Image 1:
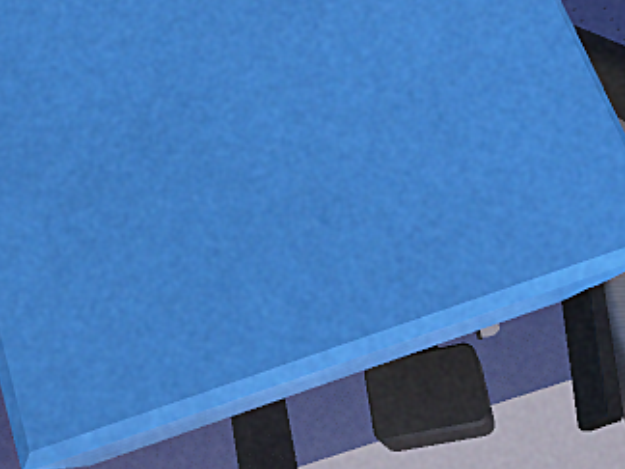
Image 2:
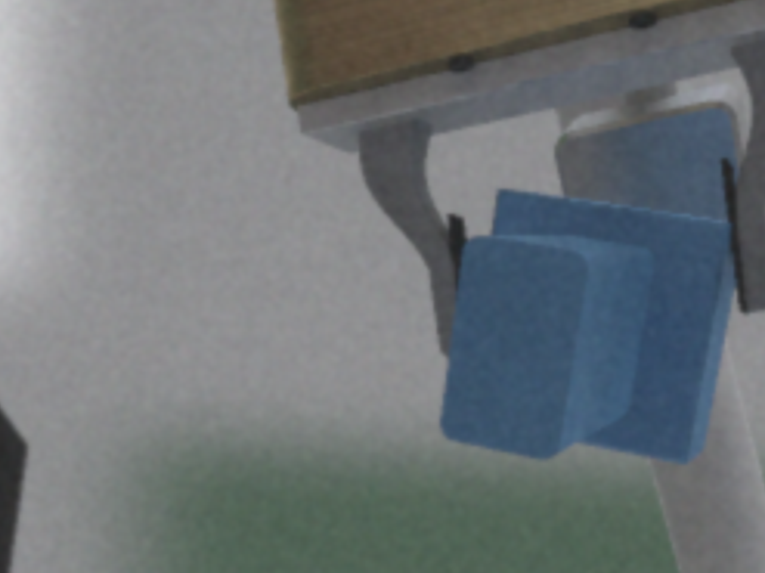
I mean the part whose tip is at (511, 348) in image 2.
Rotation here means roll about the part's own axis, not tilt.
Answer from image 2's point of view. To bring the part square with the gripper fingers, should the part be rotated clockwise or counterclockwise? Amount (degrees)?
Counterclockwise, 18.8°
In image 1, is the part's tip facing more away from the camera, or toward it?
Away
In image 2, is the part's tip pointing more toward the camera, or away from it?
Toward
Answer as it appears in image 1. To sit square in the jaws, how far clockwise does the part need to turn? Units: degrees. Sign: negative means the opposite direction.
+18.8
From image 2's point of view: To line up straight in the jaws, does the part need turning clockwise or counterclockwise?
Counterclockwise
